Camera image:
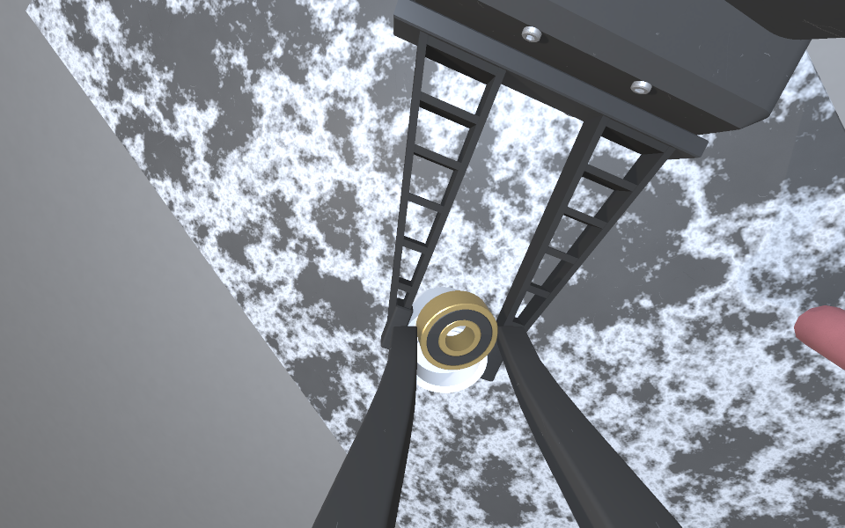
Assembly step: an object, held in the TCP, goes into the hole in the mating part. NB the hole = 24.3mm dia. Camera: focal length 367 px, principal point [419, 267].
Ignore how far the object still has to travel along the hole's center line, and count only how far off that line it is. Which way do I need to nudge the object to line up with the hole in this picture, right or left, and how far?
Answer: Left, 3.8 mm

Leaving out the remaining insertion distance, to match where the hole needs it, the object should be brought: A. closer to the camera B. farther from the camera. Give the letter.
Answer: B

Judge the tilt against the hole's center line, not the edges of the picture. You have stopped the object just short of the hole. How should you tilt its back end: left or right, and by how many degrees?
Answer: Left, 10°

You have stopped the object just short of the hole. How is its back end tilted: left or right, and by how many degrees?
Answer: Right, 10°

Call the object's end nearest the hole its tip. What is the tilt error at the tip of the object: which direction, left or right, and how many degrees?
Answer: Left, 10°
